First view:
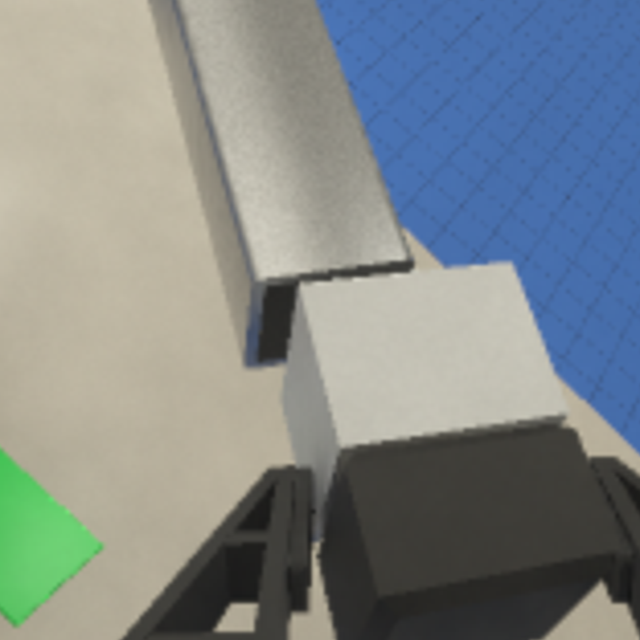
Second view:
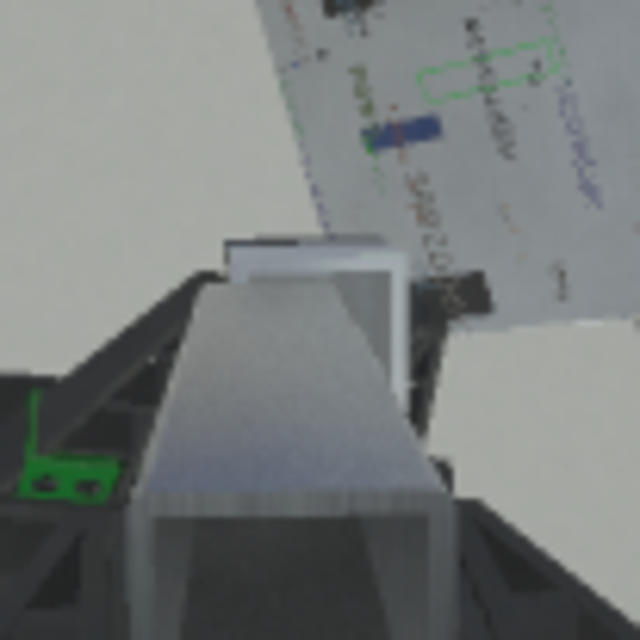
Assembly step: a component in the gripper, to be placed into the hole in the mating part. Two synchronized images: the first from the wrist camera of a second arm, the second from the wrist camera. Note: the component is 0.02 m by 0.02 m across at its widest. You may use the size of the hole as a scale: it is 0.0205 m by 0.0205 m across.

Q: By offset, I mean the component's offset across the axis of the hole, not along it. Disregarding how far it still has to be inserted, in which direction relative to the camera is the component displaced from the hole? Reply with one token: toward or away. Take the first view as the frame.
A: toward
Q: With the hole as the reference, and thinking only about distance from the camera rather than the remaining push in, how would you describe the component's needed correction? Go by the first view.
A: Further from the camera
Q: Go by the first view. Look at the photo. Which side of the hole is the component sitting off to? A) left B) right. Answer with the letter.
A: A
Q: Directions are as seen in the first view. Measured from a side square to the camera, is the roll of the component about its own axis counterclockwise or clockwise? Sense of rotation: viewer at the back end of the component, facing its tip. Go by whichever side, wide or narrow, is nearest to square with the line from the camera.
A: counterclockwise
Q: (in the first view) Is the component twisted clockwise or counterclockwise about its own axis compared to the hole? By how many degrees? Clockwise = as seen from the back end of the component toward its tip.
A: 0 degrees
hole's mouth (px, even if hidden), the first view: (388, 331)
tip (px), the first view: (326, 317)
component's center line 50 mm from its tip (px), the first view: (239, 40)
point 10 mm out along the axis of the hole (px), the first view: (369, 268)
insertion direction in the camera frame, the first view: [0.25, 0.84, -0.48]
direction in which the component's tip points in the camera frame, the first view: [0.28, 0.84, -0.46]
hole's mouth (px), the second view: (320, 342)
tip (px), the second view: (269, 351)
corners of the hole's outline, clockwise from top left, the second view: (248, 274), (390, 271), (391, 409), (250, 412)
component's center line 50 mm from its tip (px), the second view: (274, 415)
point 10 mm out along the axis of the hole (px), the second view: (326, 352)
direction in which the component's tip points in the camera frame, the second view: [0.05, -0.15, 0.99]
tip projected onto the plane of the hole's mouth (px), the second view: (268, 348)
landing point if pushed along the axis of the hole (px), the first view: (331, 335)
